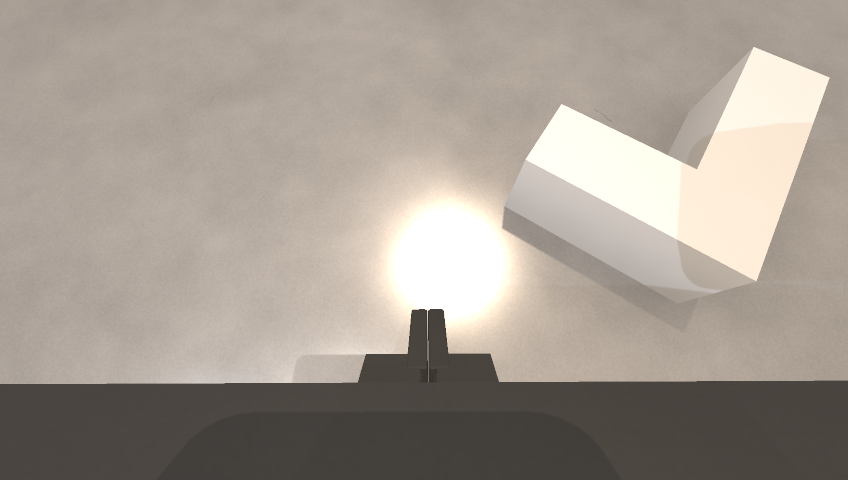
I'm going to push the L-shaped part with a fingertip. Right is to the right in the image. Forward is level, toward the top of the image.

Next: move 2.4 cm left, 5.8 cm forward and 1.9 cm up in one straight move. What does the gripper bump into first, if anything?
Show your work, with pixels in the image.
Path of the gripper's tip: (427, 332) to (350, 139)
Height above the table: 1.7 cm to 3.6 cm
Nothing is in the way.
Answer: Nothing

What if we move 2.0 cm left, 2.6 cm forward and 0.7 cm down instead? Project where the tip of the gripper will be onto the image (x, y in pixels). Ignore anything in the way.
(370, 259)

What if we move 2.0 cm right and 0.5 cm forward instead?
(490, 315)
